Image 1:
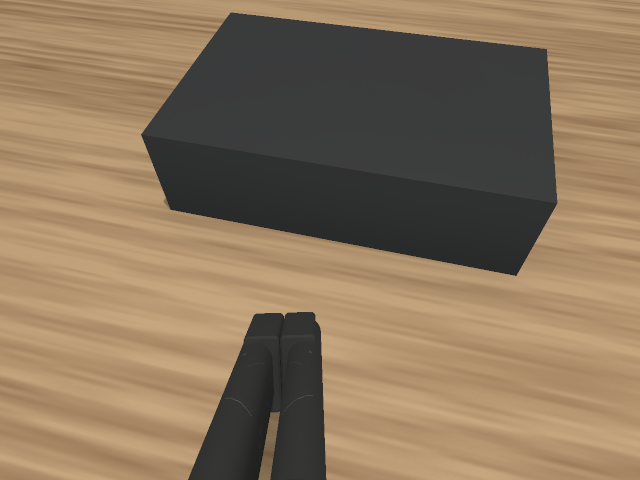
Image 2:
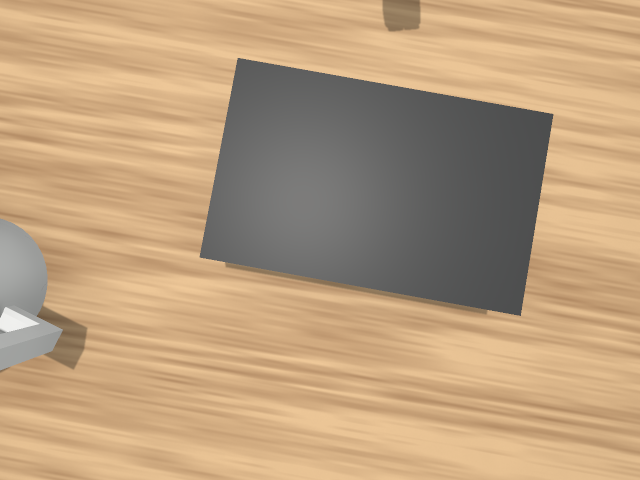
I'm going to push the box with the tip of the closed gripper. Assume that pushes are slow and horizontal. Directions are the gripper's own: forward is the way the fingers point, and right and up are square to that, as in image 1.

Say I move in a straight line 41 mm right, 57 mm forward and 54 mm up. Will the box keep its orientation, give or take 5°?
No
